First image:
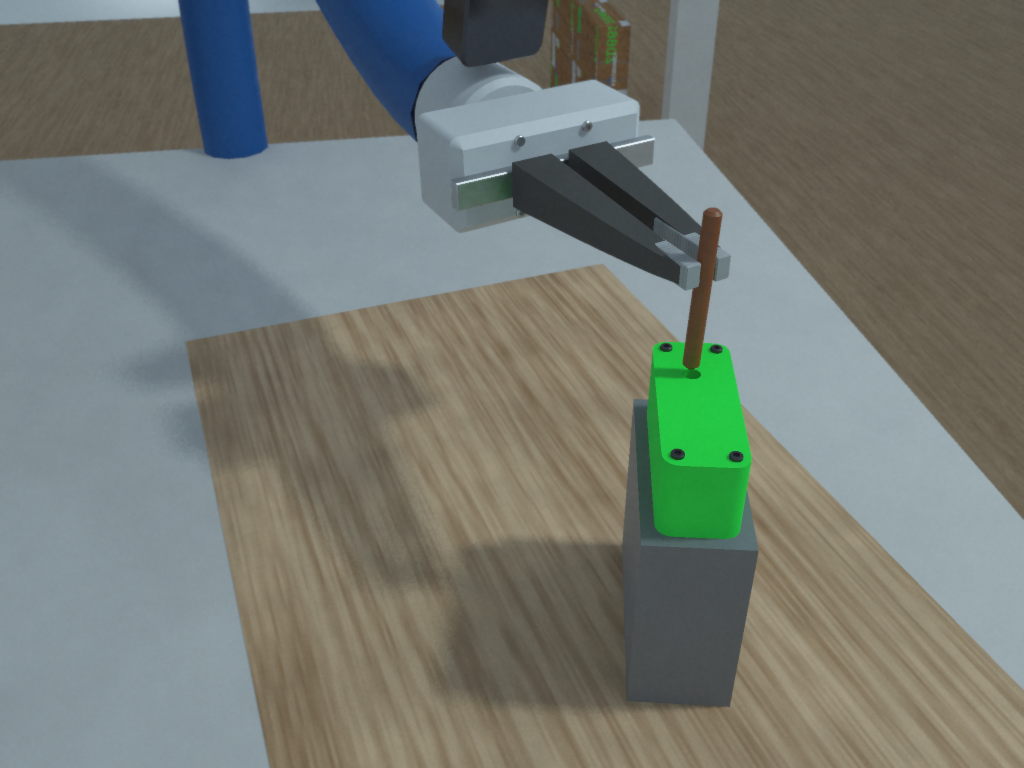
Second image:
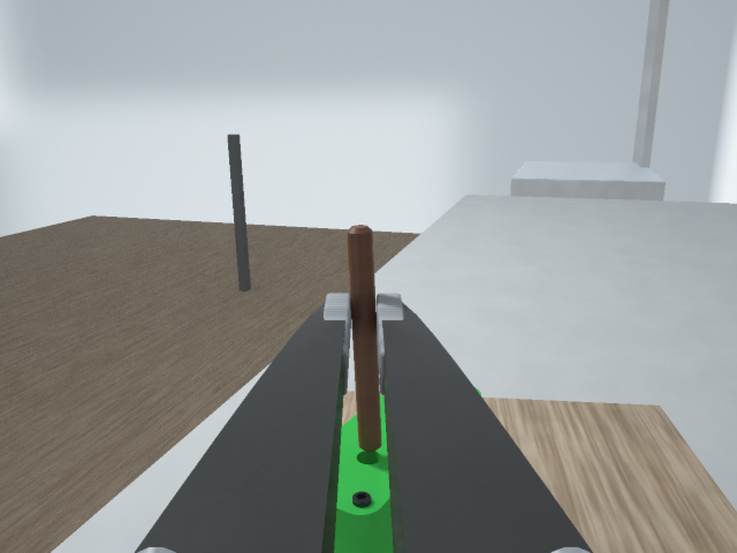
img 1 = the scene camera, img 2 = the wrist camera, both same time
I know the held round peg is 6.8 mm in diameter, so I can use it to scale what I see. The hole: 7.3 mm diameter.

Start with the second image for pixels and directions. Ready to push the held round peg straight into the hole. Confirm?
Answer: Yes. It's lined up and straight, so slide it straight in.
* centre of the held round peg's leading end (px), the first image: (690, 366)
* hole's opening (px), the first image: (691, 374)
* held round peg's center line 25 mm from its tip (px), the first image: (698, 310)
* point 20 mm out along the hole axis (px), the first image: (696, 330)
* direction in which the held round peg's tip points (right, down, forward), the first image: [-0.02, 0.83, 0.55]
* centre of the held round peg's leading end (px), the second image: (370, 447)
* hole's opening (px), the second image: (368, 457)
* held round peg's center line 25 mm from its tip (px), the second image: (366, 369)
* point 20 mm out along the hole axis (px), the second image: (367, 395)
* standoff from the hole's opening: 3.4 mm
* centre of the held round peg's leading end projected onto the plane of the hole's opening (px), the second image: (370, 458)
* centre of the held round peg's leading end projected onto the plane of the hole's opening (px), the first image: (689, 373)
